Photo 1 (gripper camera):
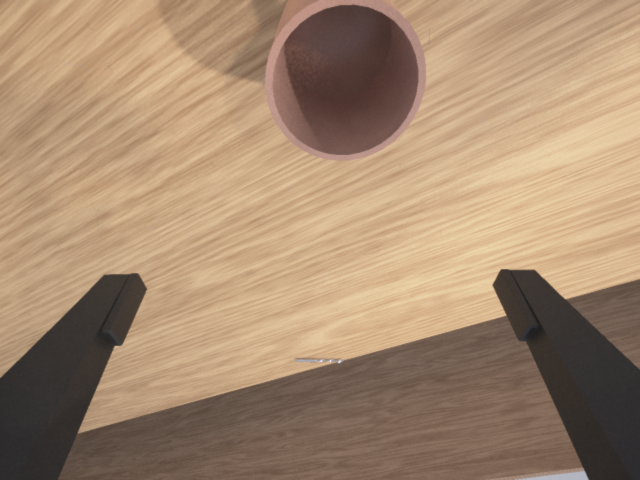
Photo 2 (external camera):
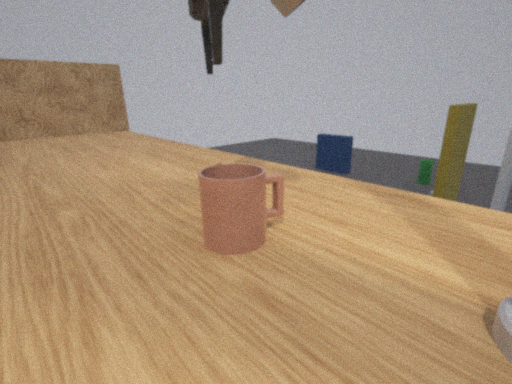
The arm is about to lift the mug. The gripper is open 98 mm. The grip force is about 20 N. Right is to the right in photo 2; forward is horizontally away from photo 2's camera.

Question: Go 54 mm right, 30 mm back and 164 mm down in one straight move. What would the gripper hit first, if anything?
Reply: The mug
